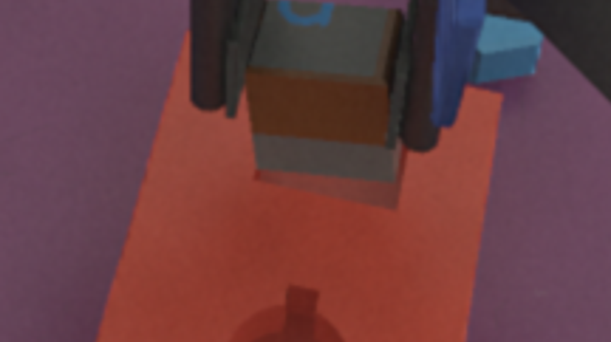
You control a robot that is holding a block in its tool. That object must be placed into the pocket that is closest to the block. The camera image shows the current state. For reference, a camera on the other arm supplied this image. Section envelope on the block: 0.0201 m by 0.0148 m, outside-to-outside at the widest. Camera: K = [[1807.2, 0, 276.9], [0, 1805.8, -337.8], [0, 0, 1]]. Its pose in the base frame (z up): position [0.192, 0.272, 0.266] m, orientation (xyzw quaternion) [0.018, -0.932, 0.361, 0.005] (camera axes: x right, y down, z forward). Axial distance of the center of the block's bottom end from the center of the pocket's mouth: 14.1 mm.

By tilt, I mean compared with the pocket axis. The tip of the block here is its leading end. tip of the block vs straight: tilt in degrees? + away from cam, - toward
-14°
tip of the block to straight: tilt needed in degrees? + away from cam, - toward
+14°
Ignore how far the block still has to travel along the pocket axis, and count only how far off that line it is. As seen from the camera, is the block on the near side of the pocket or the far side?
near
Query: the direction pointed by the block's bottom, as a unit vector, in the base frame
[-0.12, 0.25, -0.96]
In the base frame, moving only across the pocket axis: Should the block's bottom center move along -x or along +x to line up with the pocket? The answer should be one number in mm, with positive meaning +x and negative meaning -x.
-1
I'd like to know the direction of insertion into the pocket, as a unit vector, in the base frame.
[0.00, 0.00, -1.00]
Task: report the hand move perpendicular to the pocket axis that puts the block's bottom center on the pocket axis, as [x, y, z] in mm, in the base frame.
[-0.7, -6.5, 0.0]
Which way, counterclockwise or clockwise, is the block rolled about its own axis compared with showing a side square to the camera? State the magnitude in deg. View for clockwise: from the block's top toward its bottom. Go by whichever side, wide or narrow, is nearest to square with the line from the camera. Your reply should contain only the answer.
Clockwise, 15°
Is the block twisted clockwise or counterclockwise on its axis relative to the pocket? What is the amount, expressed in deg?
Counterclockwise, 1°
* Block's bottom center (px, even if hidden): x=334, y=140
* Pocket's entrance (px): x=335, y=145
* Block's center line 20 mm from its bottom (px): x=324, y=40
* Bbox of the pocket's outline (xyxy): [252, 82, 415, 211]
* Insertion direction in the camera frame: [-0.02, 0.67, 0.74]
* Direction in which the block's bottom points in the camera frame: [0.09, 0.84, 0.54]
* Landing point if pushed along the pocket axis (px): x=330, y=184
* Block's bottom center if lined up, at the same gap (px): x=339, y=100
